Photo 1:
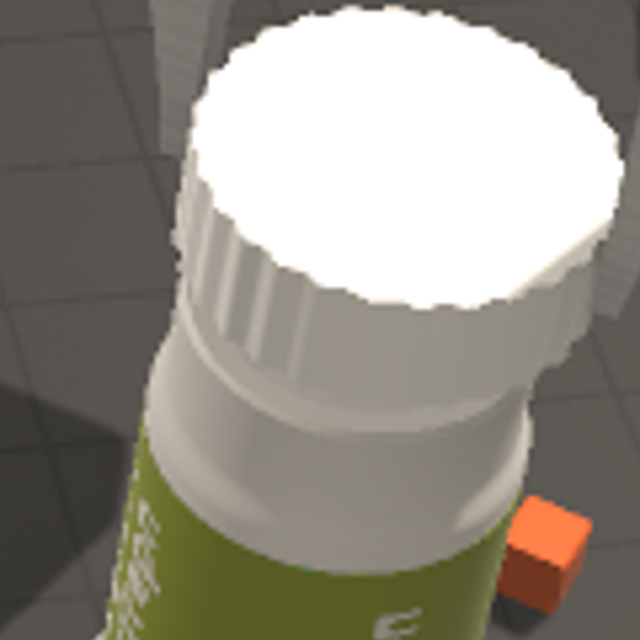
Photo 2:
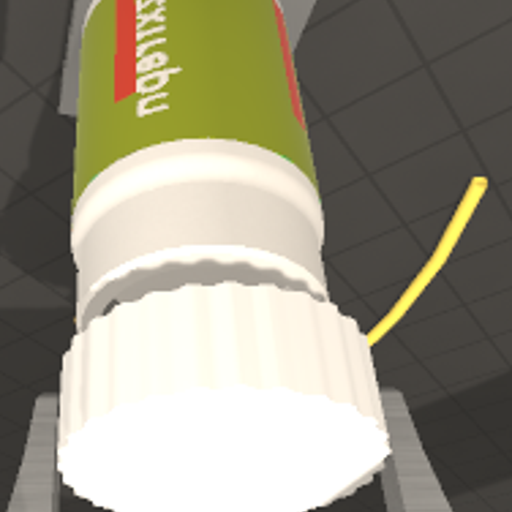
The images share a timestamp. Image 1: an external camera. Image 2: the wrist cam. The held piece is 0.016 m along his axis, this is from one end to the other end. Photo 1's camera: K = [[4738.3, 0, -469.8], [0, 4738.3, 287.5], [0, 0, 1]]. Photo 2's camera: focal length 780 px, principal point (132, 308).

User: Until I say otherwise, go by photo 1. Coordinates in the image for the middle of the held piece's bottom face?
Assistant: (385, 253)
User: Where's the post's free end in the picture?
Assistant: (362, 304)
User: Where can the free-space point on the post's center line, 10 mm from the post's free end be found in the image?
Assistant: (374, 245)
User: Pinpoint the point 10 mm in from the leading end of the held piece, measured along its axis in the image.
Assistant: (399, 192)
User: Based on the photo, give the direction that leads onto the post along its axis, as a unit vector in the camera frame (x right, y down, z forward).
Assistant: [-0.02, 0.70, 0.72]
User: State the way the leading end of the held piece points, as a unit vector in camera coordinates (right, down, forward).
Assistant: [-0.02, 0.70, 0.72]
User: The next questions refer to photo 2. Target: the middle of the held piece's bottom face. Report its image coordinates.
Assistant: (213, 373)
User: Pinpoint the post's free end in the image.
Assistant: (202, 329)
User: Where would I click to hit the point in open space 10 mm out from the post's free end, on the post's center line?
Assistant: (205, 381)
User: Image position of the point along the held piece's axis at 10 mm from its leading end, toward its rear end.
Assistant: (218, 429)
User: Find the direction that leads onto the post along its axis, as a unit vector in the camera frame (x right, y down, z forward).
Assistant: [0.00, -0.82, 0.58]
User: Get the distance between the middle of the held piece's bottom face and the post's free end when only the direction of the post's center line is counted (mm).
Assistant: 8.9
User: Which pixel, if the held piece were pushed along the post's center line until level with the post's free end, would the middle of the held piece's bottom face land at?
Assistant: (210, 328)
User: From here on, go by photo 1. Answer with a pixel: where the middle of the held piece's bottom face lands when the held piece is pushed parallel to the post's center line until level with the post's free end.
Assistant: (374, 306)
